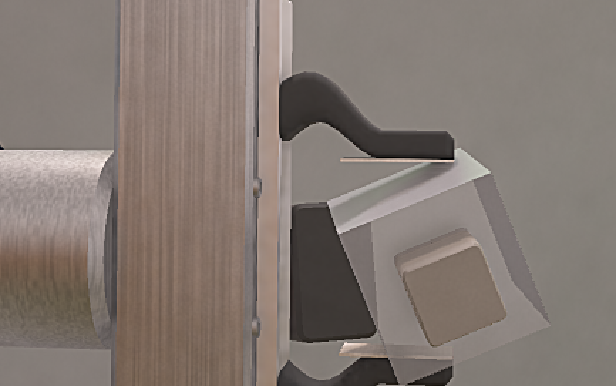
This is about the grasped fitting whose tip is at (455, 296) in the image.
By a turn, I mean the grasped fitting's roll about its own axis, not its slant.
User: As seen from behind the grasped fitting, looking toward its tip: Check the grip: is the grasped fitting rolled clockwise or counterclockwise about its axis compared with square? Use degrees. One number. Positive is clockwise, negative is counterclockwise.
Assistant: +23

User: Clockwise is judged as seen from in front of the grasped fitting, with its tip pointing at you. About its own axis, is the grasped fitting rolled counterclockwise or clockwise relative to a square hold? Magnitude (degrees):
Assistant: counterclockwise, 23 deg

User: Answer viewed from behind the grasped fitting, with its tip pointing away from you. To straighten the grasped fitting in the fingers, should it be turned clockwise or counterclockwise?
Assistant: counterclockwise
